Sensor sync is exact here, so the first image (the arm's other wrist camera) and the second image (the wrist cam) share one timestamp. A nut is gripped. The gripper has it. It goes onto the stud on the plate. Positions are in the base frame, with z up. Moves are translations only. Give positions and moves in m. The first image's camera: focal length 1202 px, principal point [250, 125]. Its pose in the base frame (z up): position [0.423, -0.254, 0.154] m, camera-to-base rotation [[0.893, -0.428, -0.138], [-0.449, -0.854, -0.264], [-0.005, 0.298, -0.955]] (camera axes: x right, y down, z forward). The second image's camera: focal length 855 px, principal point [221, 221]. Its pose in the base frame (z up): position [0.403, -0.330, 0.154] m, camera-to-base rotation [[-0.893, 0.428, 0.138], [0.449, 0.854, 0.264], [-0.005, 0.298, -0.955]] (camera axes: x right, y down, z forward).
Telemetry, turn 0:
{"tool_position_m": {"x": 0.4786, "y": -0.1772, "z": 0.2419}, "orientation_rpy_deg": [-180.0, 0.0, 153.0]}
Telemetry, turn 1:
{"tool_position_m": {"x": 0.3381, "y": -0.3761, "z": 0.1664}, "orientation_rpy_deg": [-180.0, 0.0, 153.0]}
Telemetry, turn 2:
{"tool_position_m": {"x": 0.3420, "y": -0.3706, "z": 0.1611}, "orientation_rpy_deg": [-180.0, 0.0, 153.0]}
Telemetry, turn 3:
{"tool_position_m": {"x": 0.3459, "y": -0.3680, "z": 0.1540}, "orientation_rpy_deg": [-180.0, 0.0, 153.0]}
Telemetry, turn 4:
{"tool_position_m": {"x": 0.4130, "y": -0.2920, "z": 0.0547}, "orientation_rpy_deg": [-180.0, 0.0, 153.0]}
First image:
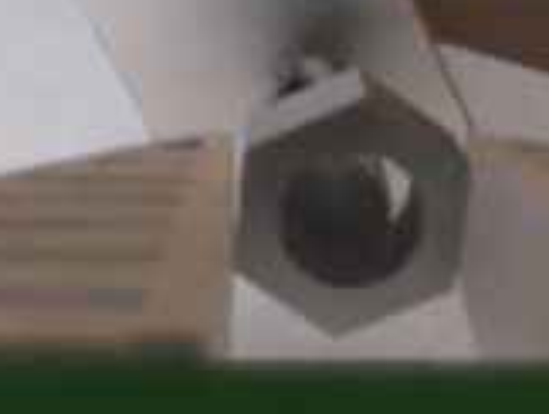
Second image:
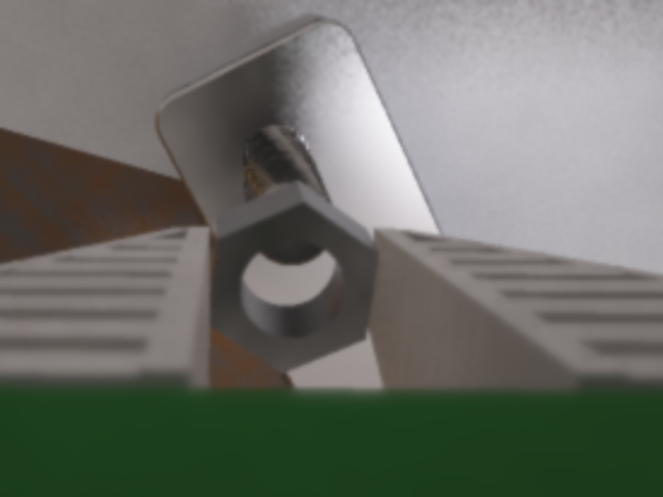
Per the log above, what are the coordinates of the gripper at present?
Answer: {"x": 0.4130, "y": -0.2920, "z": 0.0547}
